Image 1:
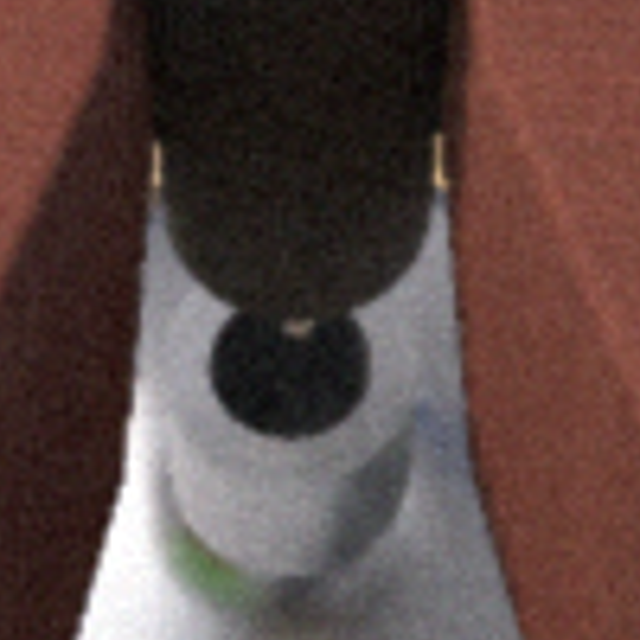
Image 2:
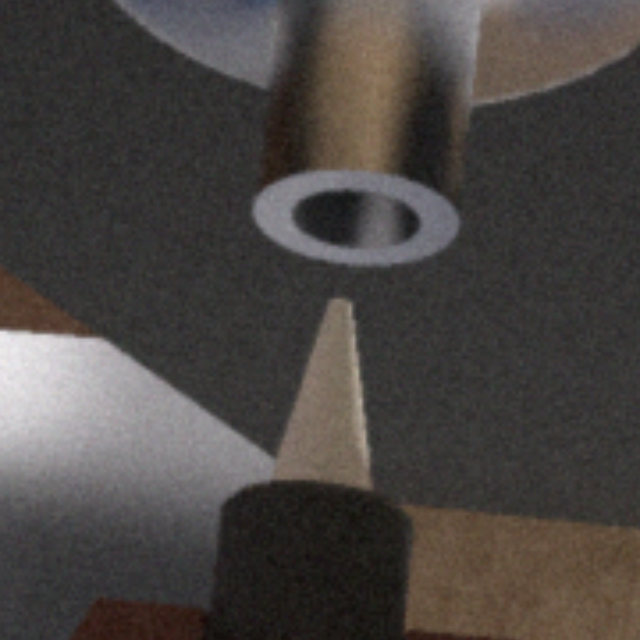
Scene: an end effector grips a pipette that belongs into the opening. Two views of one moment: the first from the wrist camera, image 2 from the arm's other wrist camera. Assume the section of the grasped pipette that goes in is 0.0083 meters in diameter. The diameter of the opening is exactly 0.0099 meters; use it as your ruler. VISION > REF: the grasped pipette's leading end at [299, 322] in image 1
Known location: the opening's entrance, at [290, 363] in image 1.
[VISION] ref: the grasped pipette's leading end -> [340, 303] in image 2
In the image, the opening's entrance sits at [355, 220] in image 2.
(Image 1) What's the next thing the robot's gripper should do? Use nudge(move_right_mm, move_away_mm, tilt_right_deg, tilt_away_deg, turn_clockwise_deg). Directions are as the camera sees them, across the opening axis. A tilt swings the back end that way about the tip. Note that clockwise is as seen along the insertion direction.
nudge(-0.5, 0.2, 0, 0, 0)
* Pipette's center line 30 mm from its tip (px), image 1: [298, 82]
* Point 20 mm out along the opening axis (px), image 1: [289, 223]
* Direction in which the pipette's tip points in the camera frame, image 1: [-0.10, 0.47, 0.87]
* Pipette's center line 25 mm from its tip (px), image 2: [305, 625]
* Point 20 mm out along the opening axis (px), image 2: [329, 473]
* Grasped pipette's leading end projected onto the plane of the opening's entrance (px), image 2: [349, 218]
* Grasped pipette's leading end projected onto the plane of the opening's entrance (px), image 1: [299, 366]
